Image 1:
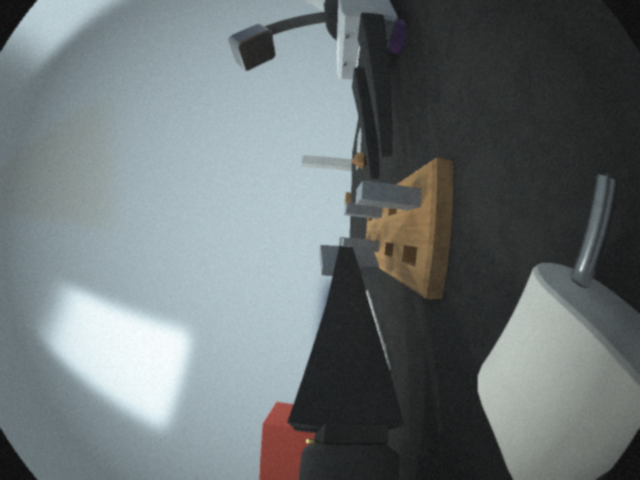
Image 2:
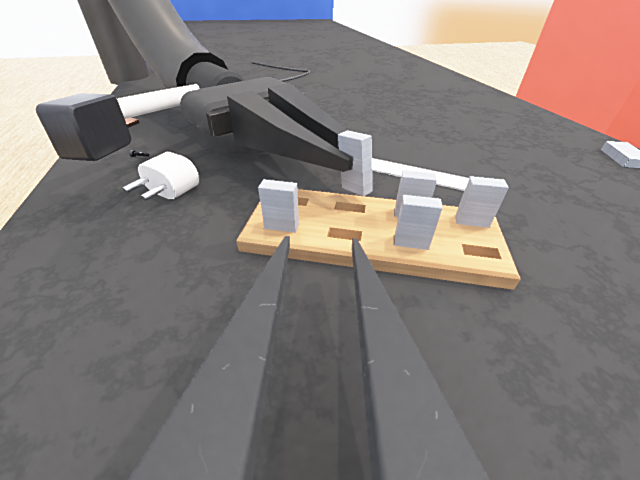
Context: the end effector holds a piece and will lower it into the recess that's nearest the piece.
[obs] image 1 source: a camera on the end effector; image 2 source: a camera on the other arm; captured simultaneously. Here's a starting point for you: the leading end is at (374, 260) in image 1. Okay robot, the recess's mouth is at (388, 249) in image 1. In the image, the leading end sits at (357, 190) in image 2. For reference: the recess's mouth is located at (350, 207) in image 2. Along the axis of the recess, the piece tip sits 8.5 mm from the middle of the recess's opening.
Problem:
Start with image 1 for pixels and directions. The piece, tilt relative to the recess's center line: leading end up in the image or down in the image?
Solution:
up
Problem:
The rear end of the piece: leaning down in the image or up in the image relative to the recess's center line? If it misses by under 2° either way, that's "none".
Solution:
down
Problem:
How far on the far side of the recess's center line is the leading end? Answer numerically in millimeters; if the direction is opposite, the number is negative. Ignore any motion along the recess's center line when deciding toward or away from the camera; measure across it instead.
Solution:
3.7
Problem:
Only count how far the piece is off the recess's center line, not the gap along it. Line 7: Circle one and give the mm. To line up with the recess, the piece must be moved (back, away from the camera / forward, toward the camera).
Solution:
Forward, toward the camera, 3.7 mm
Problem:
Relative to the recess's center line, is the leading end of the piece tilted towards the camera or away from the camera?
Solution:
away
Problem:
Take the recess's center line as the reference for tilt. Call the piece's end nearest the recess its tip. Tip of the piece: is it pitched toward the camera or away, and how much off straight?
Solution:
Away, 8°
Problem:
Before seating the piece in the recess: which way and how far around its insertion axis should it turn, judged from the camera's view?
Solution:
counterclockwise 38°
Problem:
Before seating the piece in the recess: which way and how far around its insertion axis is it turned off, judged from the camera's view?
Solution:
clockwise 38°
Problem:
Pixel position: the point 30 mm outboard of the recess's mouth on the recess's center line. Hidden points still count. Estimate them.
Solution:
(345, 245)
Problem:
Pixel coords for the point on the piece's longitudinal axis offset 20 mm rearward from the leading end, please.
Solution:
(346, 260)
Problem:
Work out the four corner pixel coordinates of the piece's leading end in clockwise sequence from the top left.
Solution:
(372, 246), (379, 266), (376, 275), (369, 255)
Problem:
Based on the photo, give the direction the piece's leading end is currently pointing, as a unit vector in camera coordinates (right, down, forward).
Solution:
[0.99, 0.03, 0.11]
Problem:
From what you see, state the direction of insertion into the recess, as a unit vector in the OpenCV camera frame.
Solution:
[1.00, 0.09, -0.02]
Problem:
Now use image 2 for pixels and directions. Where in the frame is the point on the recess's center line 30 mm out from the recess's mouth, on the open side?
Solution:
(353, 166)
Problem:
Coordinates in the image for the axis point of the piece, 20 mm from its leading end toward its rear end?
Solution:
(355, 161)
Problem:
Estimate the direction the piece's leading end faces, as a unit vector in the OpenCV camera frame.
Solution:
[0.10, 0.81, 0.58]
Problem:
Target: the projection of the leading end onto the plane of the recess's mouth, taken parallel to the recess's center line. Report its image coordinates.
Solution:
(355, 200)
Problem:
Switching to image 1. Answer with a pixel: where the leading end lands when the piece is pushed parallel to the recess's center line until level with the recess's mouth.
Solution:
(386, 261)
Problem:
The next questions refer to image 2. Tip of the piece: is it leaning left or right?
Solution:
Right.
